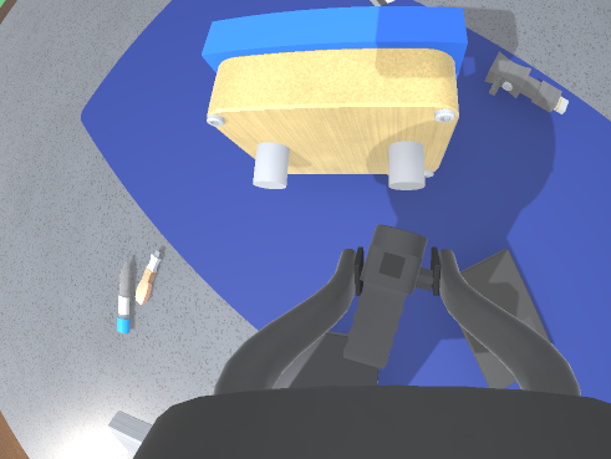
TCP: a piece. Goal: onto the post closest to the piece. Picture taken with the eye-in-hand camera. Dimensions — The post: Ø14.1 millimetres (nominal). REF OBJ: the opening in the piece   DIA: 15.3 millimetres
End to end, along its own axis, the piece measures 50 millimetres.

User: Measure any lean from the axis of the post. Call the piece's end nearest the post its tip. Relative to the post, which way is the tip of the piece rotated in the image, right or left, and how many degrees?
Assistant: Right, 16 degrees
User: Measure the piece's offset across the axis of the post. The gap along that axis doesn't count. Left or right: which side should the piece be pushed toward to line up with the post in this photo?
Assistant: right
